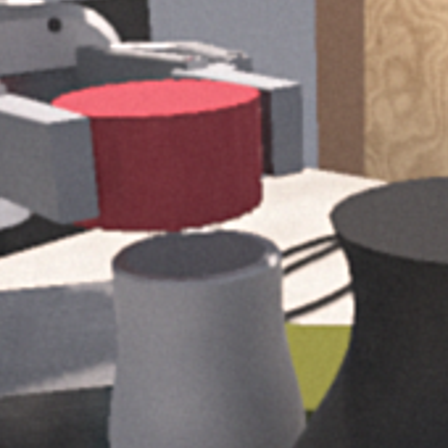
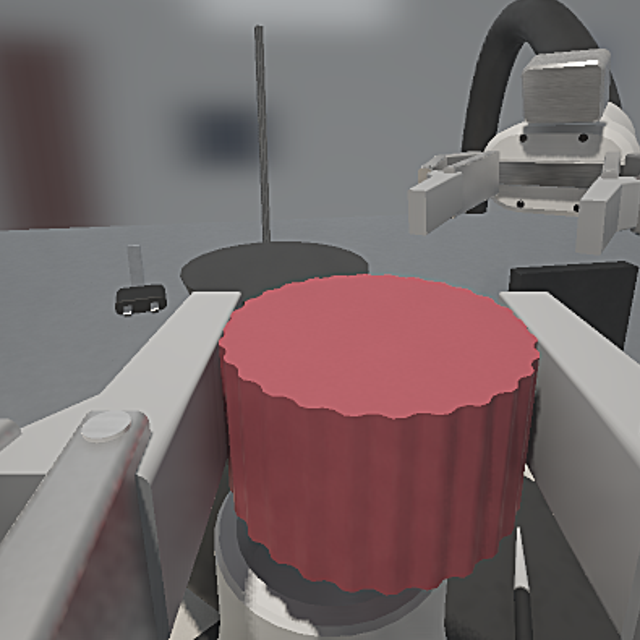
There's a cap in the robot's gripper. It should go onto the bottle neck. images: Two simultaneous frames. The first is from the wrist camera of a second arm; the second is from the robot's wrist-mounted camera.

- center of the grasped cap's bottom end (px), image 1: (163, 204)
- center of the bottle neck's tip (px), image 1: (196, 252)
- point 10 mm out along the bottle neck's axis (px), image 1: (193, 215)
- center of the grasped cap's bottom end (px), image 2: (372, 461)
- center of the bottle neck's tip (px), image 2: (332, 513)
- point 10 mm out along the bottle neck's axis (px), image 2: (332, 470)
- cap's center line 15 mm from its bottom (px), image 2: (373, 388)
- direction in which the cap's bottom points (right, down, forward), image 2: [0.00, 0.96, 0.28]
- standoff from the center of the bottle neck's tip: 14.0 mm
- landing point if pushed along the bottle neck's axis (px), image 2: (370, 523)
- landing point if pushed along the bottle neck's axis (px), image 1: (168, 256)

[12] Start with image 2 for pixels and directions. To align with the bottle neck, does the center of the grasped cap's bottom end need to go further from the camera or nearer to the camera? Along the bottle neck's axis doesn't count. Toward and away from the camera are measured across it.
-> further

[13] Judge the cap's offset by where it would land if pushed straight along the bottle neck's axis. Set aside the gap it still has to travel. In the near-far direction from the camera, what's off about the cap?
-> It's too near the camera.
